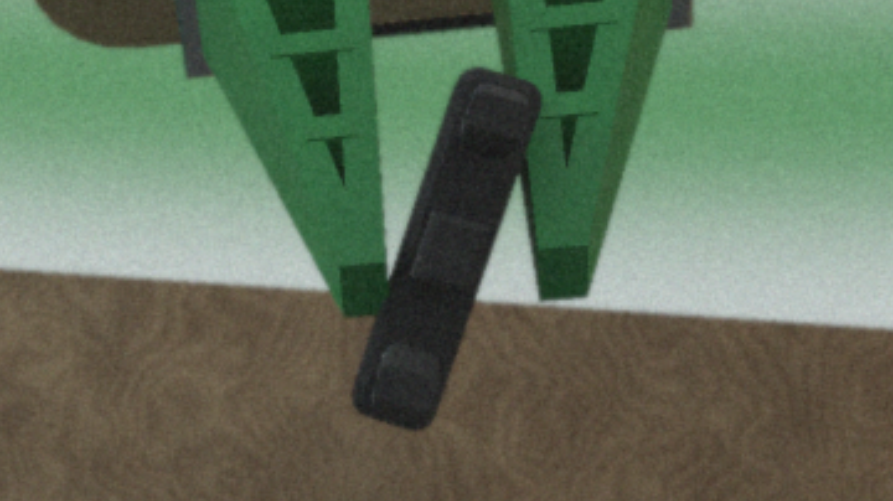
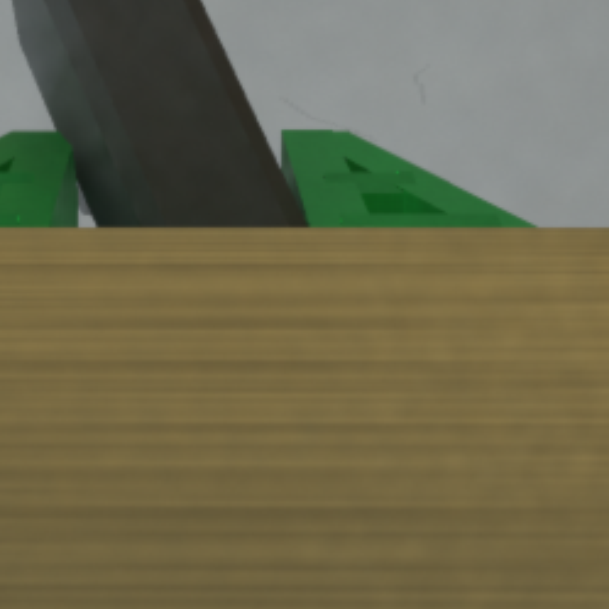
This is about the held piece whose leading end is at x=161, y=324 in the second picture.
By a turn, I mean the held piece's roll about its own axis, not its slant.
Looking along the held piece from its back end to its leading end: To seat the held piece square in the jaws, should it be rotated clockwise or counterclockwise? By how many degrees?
clockwise, 23°
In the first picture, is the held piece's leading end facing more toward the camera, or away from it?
toward
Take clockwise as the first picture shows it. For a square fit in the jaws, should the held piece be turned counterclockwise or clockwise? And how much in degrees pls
counterclockwise, 23°
